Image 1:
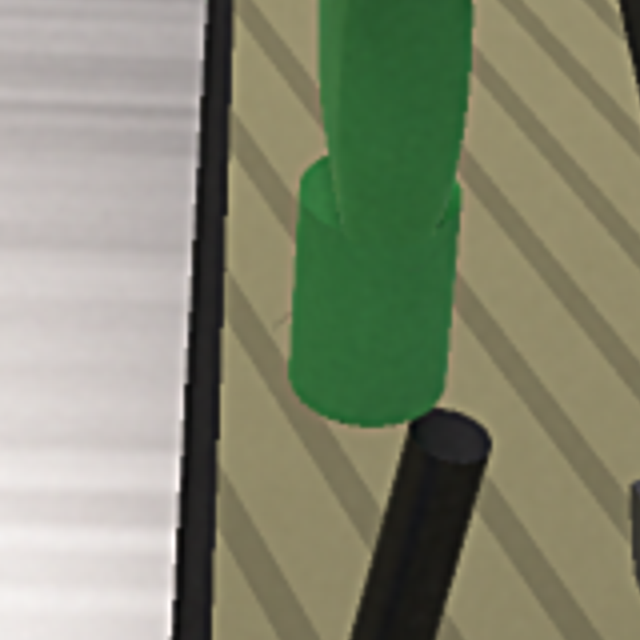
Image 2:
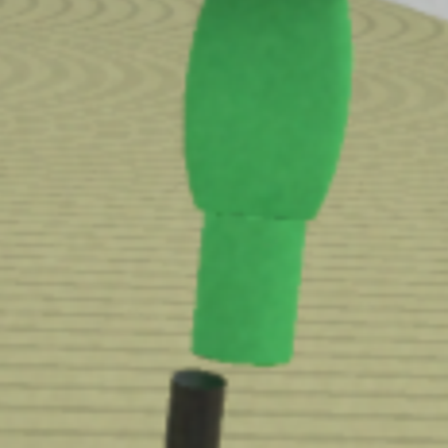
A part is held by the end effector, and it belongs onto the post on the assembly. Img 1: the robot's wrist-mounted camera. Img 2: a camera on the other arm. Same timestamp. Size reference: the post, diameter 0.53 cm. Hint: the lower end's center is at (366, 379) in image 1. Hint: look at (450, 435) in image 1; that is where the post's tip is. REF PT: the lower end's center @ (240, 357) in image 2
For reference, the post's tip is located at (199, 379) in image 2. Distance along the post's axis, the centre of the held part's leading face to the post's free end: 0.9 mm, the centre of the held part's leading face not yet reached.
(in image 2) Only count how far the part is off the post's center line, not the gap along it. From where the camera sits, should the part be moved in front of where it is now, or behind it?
in front

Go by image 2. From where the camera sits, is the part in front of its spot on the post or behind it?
behind

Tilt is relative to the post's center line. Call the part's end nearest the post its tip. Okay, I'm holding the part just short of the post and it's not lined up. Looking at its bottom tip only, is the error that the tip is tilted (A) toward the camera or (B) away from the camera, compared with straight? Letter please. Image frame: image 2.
A

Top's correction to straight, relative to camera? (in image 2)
10° toward the camera.

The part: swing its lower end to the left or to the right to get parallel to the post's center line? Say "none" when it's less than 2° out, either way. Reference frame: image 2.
none

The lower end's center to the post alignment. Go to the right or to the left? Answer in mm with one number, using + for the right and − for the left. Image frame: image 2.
-4

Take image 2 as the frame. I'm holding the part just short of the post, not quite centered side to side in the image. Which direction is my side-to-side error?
Rightward.

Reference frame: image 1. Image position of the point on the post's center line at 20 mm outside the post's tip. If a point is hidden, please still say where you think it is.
(529, 156)

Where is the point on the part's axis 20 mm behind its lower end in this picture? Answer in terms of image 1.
(387, 103)

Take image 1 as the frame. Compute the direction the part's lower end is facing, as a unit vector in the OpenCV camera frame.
[-0.06, 0.93, 0.37]

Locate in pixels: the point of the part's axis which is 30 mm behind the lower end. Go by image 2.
(272, 41)

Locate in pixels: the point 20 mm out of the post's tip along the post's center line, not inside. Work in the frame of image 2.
(222, 170)

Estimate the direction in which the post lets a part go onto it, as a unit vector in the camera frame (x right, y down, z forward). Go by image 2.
[-0.07, 0.94, 0.34]

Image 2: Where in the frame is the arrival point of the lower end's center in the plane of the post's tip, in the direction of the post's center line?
(239, 366)

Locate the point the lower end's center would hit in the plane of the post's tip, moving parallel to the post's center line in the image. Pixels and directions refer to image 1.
(363, 392)

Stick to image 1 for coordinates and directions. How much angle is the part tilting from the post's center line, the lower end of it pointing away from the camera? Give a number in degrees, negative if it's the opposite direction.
4

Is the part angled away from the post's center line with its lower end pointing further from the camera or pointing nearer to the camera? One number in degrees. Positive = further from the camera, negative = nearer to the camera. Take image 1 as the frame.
4

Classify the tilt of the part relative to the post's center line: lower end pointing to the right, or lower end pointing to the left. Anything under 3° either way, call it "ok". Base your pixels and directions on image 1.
right

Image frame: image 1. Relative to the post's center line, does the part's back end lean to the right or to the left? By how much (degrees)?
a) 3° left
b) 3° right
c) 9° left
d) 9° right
c

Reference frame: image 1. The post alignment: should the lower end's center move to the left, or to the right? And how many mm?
right, 6 mm
